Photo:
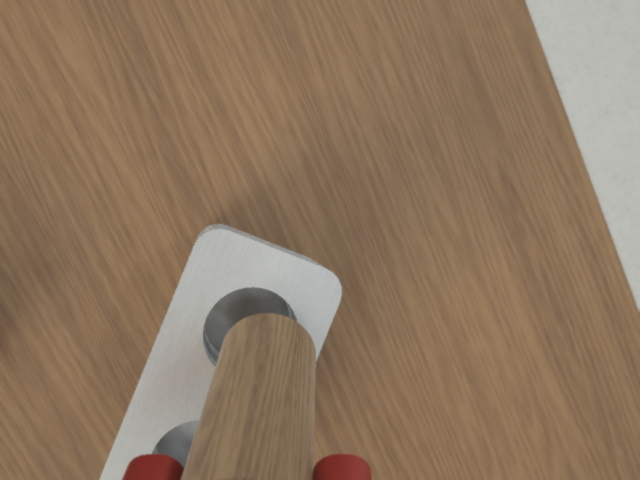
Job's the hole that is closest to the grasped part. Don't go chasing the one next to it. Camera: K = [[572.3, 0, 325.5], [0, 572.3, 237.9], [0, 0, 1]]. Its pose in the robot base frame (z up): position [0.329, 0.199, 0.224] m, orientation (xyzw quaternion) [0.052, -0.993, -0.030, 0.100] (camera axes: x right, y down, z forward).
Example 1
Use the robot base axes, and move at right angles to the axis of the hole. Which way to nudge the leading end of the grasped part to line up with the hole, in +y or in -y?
-y
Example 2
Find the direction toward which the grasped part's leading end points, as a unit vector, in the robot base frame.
[-0.15, -0.33, -0.93]
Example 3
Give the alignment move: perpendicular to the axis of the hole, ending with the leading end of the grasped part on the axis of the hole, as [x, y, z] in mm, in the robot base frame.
[5.4, -4.3, 0.0]
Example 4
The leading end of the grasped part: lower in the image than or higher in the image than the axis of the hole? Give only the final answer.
Lower
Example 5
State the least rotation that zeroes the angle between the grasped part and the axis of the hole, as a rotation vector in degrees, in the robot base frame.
[19, -9, 0]
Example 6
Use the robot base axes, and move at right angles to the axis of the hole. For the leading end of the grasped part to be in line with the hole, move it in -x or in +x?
+x
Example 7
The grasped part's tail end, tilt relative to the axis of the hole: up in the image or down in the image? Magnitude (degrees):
Down, 18 degrees
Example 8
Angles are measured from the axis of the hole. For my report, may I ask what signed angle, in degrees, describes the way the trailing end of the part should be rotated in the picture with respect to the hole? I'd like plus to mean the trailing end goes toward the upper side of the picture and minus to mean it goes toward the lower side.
+18°
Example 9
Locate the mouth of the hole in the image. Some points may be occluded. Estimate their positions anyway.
[251, 334]
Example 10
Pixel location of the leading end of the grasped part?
[268, 354]
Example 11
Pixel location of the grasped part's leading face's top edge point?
[267, 313]
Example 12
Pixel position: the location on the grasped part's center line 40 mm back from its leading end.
[254, 443]
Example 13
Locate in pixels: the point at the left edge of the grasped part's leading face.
[221, 352]
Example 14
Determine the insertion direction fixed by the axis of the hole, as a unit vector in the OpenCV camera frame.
[-0.20, -0.07, 0.98]
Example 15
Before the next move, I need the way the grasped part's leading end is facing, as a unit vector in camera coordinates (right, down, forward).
[0.00, -0.38, 0.93]
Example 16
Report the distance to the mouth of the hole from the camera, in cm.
19.2 cm
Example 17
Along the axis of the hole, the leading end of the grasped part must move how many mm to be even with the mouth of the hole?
Can't tell exactly from nearly end-on: about 3 to 23 mm. A look from the side would settle it.
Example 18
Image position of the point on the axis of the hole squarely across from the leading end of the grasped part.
[253, 340]
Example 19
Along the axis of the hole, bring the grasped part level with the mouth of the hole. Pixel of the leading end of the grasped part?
[266, 348]
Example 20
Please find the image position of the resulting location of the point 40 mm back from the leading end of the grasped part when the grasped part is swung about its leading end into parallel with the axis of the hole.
[284, 397]
